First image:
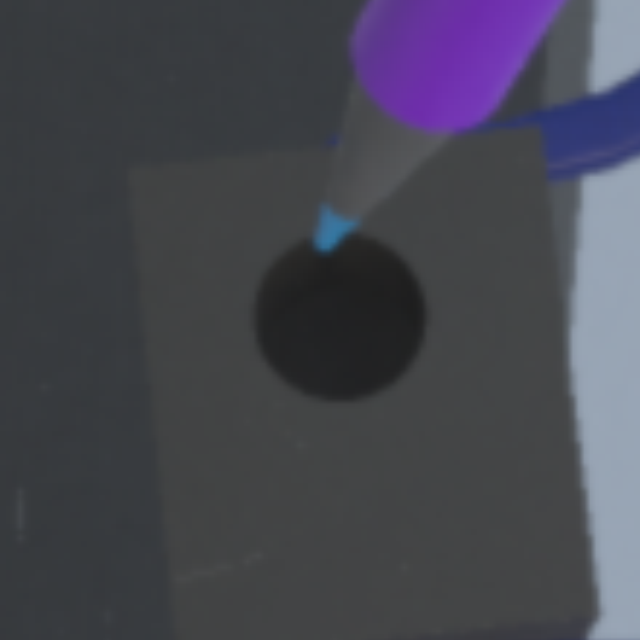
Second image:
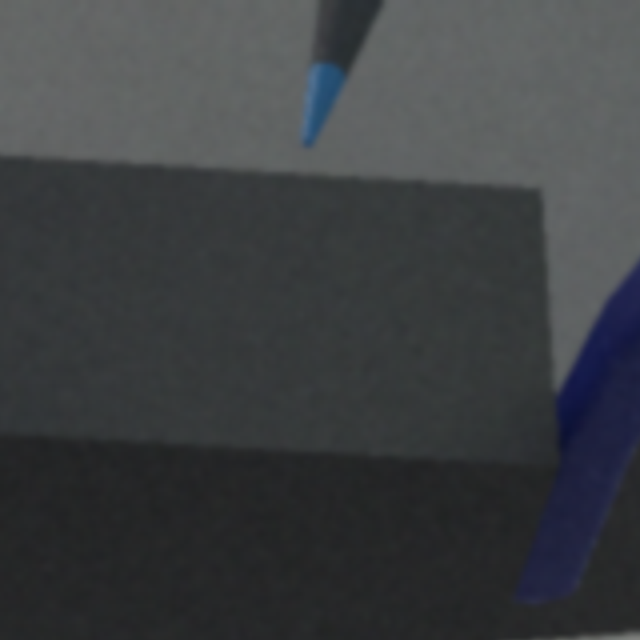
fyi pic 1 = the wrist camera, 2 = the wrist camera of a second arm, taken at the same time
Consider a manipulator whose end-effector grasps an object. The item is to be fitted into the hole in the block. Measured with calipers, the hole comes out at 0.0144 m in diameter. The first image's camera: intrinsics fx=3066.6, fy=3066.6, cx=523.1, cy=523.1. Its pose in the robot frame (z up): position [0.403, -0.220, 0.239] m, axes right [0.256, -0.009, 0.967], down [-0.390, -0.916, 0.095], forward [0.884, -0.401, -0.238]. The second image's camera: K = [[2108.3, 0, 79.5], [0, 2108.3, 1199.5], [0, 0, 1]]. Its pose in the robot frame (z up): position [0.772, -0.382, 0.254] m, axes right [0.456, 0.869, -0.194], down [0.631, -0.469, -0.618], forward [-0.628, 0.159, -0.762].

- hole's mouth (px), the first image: (339, 316)
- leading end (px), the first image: (322, 243)
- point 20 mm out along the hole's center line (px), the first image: (334, 261)
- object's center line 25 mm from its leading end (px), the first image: (425, 67)
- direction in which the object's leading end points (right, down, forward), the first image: [-0.34, 0.40, 0.85]
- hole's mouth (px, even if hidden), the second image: (308, 367)
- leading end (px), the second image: (307, 144)
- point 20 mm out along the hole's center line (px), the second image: (308, 187)
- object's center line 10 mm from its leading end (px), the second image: (339, 37)
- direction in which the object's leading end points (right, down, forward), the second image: [-0.28, 0.96, -0.06]
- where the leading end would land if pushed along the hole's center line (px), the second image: (307, 375)
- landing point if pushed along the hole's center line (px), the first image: (330, 317)
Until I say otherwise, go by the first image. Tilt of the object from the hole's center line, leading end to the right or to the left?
left
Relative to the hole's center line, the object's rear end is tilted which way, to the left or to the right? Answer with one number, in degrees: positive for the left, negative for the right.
-17
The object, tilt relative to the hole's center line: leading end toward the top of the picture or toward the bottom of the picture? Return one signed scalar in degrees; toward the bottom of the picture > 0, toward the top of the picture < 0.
16
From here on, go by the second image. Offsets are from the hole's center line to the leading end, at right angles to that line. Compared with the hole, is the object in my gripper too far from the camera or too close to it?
It's too far from the camera.
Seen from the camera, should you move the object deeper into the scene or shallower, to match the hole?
Shallower
